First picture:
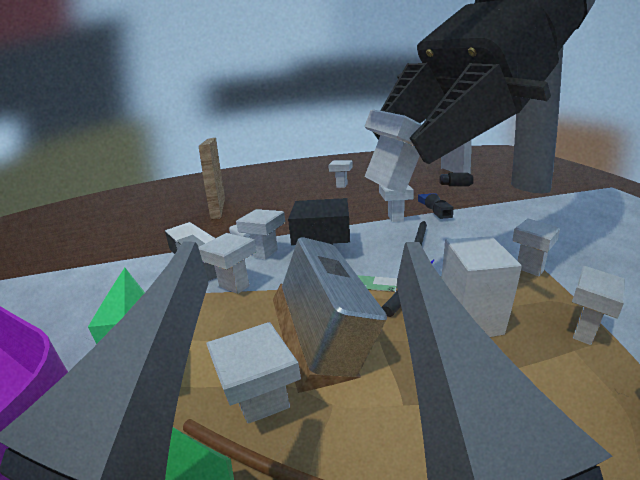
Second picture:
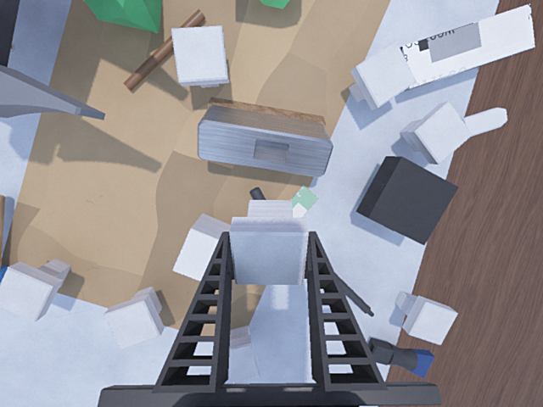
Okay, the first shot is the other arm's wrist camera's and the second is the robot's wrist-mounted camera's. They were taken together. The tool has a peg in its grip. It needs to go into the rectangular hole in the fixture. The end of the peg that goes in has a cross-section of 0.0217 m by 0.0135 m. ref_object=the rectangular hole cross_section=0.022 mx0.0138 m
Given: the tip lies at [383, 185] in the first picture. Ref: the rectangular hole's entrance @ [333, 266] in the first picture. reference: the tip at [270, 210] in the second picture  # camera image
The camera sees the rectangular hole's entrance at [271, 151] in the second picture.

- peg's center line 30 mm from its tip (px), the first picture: [404, 133]
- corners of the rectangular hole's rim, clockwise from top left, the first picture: [317, 255], [338, 260], [350, 277], [327, 273]
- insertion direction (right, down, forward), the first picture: [-0.33, 0.90, 0.27]
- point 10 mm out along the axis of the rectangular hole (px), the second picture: [271, 157]
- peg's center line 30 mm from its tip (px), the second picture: [269, 251]
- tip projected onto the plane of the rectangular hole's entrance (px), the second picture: [269, 166]
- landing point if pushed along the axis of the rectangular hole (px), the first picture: [350, 269]

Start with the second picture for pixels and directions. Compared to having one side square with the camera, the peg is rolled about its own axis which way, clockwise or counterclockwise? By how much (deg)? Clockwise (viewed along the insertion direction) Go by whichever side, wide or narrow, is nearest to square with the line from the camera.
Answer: counterclockwise, 1.5°

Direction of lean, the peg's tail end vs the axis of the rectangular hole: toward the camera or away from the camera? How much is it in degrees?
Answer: toward, 0.2°

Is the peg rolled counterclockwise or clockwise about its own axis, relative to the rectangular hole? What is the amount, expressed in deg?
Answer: counterclockwise, 9.8°

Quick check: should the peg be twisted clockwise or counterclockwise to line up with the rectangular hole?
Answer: clockwise

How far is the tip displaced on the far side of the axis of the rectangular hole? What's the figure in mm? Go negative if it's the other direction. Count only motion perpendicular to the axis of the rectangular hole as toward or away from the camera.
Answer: 11.2

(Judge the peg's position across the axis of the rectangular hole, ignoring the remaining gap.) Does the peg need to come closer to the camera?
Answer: Yes.

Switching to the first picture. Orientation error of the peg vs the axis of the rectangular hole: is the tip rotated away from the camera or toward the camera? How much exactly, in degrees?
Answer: away, 1.4°
